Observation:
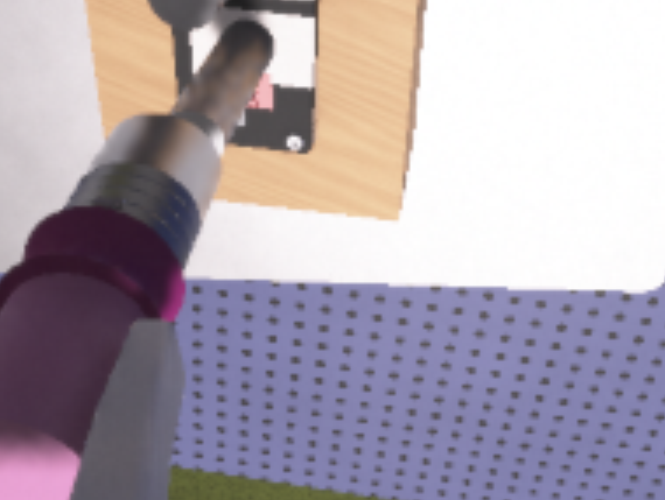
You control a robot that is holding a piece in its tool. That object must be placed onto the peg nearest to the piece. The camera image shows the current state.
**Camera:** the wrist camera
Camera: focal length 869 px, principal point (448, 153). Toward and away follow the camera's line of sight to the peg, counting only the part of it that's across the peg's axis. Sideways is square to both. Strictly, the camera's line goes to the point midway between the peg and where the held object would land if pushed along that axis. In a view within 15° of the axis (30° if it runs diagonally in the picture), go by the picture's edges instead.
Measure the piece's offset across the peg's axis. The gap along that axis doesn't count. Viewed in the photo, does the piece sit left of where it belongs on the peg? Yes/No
Yes
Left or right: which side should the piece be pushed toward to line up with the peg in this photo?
right
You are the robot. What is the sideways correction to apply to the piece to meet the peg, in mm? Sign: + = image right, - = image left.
+2.8 mm
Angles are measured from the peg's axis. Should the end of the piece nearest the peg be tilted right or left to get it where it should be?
right
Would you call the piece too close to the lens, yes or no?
Yes
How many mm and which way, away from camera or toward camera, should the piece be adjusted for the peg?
4.2 mm away from the camera.
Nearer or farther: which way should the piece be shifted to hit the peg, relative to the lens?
Farther
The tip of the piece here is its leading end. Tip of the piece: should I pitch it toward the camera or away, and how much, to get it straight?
Toward, 2°
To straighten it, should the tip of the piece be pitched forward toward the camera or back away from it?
The tip should be pitched forward toward the camera.
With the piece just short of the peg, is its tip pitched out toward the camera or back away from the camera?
Back away from the camera
